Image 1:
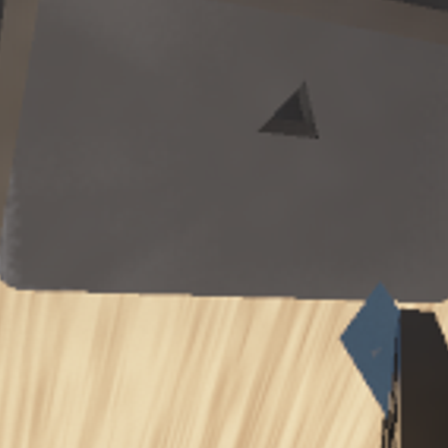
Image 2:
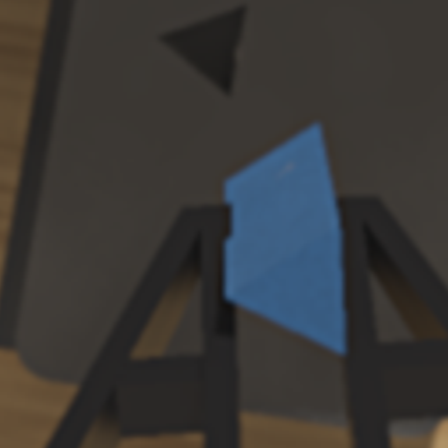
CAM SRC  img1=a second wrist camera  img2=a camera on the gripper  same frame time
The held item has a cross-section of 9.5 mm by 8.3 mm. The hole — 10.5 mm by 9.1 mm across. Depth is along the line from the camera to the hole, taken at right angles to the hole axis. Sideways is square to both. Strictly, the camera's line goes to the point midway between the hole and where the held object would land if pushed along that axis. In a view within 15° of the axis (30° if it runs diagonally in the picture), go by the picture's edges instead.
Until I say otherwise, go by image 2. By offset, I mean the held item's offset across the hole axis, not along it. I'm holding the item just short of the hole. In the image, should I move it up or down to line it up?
up
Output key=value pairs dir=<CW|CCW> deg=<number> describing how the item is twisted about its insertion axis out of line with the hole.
dir=CCW deg=13.0
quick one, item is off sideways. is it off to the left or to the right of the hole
to the right
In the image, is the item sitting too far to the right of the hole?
Yes
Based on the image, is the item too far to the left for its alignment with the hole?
No
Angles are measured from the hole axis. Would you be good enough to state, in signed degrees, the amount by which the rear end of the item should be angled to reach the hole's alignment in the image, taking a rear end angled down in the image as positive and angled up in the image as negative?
-1.9°
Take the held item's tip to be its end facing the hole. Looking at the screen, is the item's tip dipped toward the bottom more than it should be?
No
